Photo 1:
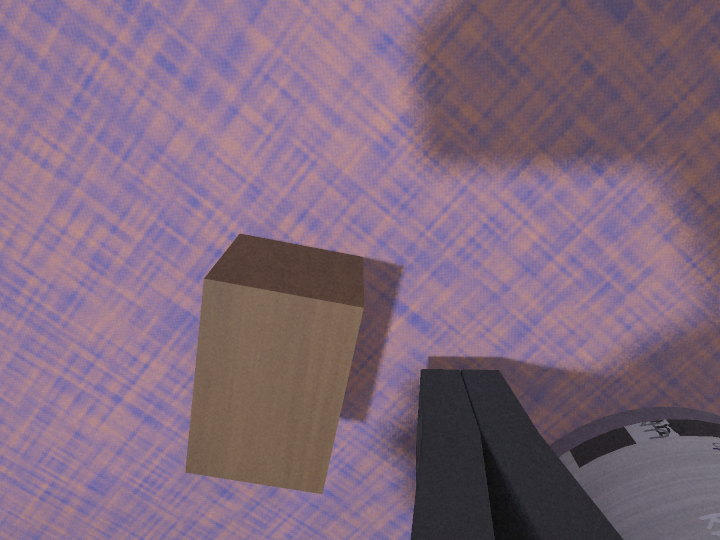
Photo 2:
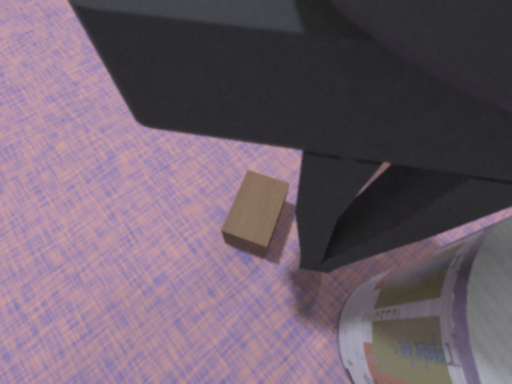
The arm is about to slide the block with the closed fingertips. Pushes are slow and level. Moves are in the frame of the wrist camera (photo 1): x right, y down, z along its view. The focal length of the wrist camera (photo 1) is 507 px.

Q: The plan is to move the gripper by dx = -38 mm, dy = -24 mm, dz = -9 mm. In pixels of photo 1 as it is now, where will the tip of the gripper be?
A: (285, 306)

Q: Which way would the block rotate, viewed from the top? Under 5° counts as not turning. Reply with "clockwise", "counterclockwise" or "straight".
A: counterclockwise
